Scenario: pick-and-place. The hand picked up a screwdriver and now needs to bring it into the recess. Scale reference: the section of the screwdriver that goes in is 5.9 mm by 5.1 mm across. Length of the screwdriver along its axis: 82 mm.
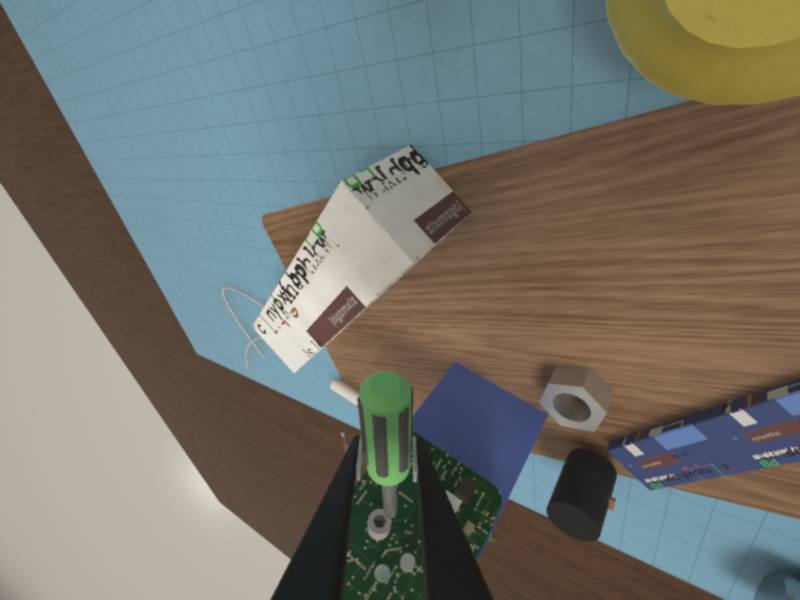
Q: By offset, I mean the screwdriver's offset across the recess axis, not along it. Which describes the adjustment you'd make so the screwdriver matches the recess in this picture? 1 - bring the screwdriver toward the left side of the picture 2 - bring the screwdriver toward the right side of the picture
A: 1
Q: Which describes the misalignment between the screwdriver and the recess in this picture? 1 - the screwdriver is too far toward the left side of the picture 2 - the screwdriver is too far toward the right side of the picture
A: 2
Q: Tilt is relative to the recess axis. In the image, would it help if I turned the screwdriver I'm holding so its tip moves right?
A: No
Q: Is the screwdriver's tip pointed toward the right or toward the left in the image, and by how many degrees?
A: Toward the right, 7°
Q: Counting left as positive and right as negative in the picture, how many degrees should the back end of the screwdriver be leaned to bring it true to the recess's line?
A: -7°
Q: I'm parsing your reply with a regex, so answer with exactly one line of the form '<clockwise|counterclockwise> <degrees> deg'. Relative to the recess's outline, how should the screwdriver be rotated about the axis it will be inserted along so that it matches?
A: clockwise 13 deg
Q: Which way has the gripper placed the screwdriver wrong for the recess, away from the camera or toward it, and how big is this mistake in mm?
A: Toward the camera, 2.7 mm.
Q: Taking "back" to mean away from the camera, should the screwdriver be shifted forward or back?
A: back
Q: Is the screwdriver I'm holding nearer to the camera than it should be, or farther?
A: It's nearer than it should be.
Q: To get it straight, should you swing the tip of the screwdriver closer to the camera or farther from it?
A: farther
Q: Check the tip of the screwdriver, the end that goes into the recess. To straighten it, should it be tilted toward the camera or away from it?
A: Away from it
